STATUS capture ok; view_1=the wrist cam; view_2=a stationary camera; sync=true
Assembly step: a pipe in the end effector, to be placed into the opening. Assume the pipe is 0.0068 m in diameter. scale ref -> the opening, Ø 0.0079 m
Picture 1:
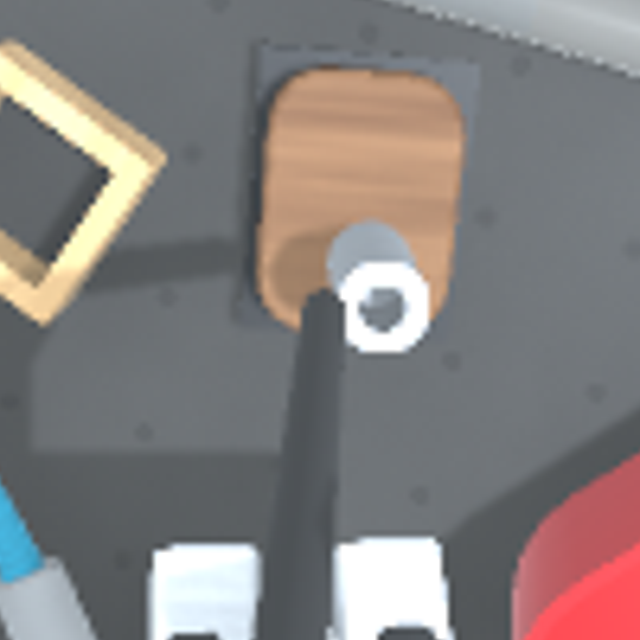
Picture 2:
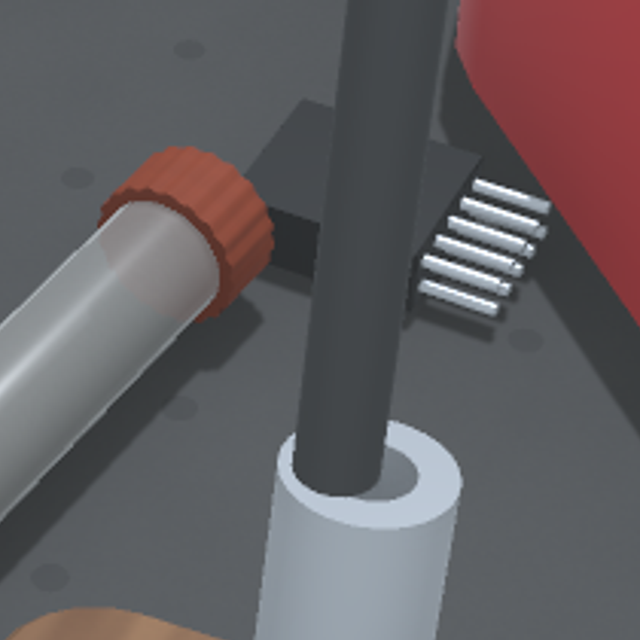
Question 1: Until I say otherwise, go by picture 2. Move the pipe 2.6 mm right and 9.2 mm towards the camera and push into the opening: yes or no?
No. That move goes the wrong way. Swing the pipe's back end 4 degrees away from the camera, pivoting on its tip. Shift the pipe 2.6 mm right and 9.2 mm away from the camera. Then slide it straight in.
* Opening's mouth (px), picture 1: (383, 307)
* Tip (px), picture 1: (324, 310)
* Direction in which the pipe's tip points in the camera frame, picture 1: [0.05, -0.34, 0.94]
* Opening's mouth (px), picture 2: (369, 471)
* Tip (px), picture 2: (336, 467)
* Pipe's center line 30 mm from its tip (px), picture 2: (379, 142)
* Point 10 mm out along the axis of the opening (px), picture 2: (384, 368)
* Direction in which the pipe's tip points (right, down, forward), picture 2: [-0.04, 0.79, 0.61]
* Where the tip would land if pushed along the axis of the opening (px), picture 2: (326, 536)
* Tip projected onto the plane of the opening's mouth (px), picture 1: (322, 300)
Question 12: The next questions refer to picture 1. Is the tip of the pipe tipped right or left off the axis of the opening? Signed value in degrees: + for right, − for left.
+4
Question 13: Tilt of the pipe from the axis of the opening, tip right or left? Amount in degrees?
Right, 4 degrees
